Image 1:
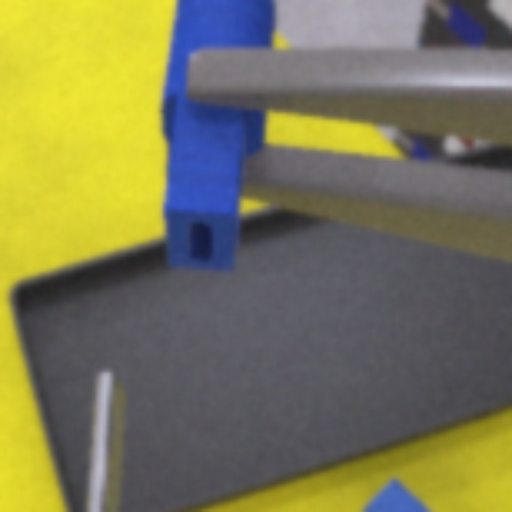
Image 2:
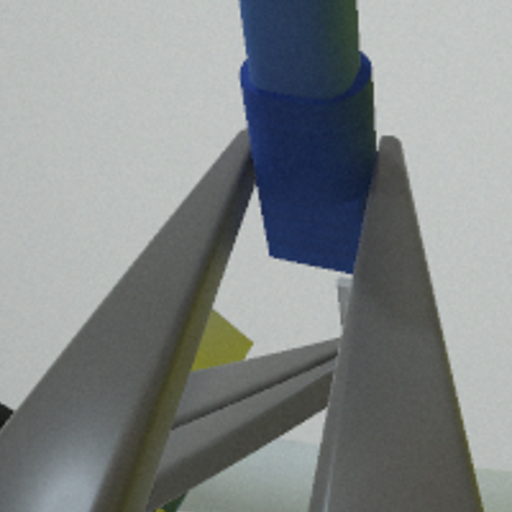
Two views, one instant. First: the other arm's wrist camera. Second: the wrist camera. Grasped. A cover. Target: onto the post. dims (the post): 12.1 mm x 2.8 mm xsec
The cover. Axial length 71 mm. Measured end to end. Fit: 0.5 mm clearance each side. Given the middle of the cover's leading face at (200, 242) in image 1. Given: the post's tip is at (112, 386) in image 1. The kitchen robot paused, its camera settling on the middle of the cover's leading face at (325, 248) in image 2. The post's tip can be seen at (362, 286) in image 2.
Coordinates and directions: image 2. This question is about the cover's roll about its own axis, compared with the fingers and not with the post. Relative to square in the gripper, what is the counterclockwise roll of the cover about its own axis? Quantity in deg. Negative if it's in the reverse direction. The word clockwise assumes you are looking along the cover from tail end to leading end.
-9.7
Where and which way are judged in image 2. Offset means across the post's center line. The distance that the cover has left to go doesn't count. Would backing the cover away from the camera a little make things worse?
No
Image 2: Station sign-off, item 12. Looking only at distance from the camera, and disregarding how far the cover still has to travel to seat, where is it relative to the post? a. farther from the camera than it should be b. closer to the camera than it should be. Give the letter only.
b
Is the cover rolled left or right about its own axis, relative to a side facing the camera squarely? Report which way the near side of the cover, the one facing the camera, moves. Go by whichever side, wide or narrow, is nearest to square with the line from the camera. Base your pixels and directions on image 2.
left
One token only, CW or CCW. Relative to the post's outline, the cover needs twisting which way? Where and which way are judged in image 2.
CW
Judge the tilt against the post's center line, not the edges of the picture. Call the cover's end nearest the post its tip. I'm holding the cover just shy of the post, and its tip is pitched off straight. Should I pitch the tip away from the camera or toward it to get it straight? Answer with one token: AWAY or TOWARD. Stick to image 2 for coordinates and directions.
TOWARD
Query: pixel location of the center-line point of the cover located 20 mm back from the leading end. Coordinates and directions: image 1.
(212, 130)
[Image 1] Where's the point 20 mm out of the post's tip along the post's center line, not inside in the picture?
(122, 262)
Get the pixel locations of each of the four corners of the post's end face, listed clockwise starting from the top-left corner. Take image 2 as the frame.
(339, 275), (390, 288), (386, 297), (335, 284)
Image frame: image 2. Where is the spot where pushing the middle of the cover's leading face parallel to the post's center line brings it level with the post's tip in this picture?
(334, 323)
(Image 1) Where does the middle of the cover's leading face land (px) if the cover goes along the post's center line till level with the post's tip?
(192, 383)
